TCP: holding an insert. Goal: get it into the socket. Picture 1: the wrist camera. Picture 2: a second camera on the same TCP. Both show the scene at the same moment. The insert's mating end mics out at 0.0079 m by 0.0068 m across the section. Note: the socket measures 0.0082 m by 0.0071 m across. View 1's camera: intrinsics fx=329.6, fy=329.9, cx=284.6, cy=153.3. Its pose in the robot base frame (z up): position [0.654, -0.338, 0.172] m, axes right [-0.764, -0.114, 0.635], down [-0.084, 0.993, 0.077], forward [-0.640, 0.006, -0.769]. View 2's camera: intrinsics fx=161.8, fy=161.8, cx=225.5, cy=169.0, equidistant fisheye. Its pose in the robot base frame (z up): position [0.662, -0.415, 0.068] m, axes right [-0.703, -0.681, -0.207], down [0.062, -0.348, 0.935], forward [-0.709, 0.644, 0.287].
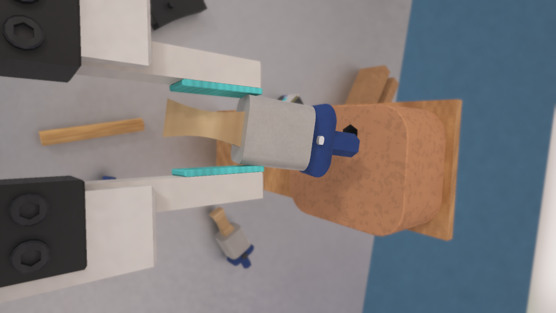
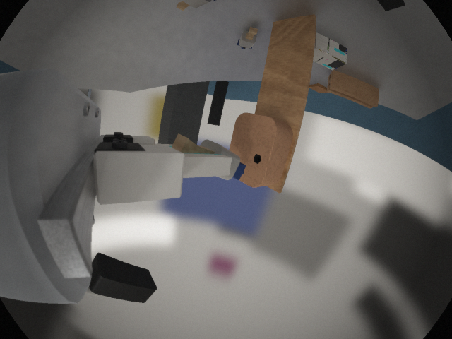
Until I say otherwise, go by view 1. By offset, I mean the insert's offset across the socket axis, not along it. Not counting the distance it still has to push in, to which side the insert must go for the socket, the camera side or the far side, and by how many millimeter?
To the far side, 11.2 mm.

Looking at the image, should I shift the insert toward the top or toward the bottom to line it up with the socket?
Shift it toward the top of the image.

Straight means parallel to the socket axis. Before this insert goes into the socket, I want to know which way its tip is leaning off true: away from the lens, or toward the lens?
Toward the lens

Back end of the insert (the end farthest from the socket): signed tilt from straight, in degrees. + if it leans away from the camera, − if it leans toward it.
19°

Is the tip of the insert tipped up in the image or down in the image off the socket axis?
down
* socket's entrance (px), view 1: [349, 134]
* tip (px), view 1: [353, 145]
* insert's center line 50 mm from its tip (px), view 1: [200, 123]
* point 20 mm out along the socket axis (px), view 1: [312, 134]
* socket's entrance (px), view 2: [257, 158]
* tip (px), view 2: [240, 171]
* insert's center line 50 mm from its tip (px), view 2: [192, 148]
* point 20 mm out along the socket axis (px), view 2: [239, 158]
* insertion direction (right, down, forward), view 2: [0.77, -0.02, 0.64]
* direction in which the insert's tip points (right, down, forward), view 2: [0.58, 0.25, 0.77]
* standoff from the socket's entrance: 11.6 mm
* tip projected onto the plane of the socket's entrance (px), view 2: [250, 170]
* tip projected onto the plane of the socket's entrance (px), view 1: [374, 145]

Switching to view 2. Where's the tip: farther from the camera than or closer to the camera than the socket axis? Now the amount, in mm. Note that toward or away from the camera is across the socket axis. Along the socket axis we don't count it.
farther, 7.0 mm

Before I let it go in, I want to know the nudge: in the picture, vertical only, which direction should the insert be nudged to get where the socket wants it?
Up

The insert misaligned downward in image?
Yes
